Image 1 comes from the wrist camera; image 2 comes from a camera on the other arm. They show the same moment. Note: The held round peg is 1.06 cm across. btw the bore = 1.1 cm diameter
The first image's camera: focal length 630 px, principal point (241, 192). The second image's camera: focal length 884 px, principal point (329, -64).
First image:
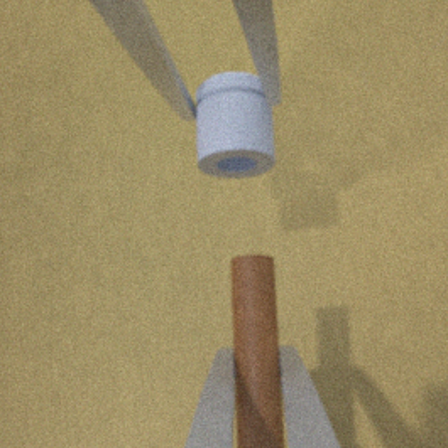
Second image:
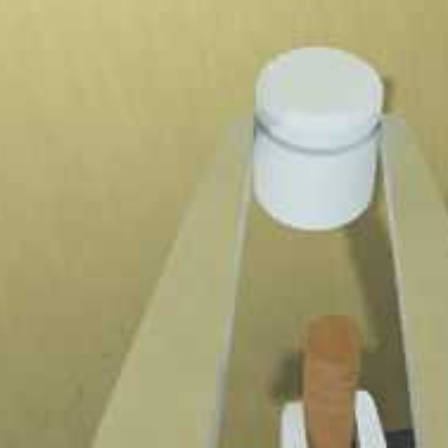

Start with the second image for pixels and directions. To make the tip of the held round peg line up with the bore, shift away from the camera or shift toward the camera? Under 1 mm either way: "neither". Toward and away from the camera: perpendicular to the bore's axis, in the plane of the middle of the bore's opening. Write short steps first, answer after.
The second image: leading end at (334, 338), bore at (313, 183)
The first image: leading end at (252, 259), bore at (236, 164)
Let g be the gap along the axis, d the offset away from the second image's camera, and s the offset to the right in the second image
s ≈ 6.0 mm
In the second image it looks 27.9 mm out along the axis: 0.7 g - 0.71 d + 0.02 s = 27.9
In the first image it looks 23.4 mm out along the axis: 0.93 g + 0.36 d - 0.11 s = 23.4
Solving: g = 29.7 mm, d = -9.9 mm
Answer: away
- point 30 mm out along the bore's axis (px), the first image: (240, 271)
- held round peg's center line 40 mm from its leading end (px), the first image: (260, 434)
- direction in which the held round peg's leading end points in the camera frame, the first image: [-0.04, -0.94, 0.34]
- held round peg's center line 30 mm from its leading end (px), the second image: (326, 432)
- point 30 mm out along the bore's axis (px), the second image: (307, 293)
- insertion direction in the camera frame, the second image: [0.05, -0.87, -0.50]
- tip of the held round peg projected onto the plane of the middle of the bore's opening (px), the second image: (344, 228)
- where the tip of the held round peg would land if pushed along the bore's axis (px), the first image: (247, 148)
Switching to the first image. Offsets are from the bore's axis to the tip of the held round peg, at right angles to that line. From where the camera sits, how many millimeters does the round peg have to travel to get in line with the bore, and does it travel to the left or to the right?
3.0 mm, to the left
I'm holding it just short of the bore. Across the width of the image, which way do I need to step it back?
To the left.
